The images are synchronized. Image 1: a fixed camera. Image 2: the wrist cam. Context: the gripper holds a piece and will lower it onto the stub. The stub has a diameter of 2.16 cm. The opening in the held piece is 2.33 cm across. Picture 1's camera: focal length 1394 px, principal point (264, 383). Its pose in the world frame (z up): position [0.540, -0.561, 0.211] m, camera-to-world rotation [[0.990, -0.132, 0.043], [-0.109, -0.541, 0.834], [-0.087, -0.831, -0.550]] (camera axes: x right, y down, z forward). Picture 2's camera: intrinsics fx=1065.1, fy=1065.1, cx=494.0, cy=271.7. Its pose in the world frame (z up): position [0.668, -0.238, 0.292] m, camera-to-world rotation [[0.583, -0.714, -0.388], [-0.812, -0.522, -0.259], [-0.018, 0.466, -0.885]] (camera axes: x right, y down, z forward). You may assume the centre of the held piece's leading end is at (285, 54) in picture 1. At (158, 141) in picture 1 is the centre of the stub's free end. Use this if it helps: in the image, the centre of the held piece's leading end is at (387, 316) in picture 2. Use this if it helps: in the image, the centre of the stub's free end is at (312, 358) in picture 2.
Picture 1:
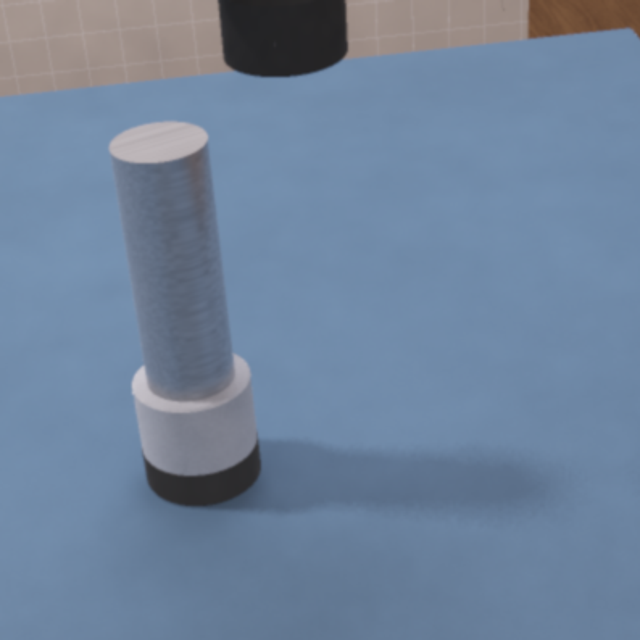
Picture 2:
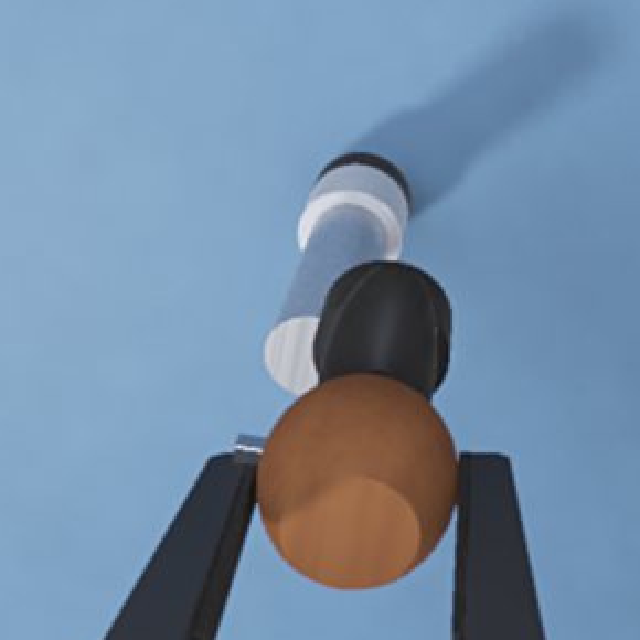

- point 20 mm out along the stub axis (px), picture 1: (146, 53)
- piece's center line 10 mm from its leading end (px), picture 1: (282, 7)
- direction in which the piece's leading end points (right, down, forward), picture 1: [0.07, 0.82, 0.56]
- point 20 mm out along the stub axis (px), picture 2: (296, 409)
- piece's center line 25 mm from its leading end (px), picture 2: (375, 386)
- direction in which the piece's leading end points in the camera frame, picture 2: [0.00, -0.47, 0.88]
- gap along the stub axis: 17.6 mm
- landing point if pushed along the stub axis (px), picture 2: (396, 275)
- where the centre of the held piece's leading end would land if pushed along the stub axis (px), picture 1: (292, 132)

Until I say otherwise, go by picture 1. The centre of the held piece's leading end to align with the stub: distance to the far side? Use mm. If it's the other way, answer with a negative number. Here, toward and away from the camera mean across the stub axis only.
2.7

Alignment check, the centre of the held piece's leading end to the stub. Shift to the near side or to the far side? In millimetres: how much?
far side, 2.7 mm

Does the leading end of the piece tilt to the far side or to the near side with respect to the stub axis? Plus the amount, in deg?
far side, 1°

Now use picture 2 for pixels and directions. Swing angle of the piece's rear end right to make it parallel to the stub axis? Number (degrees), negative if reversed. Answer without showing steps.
-1
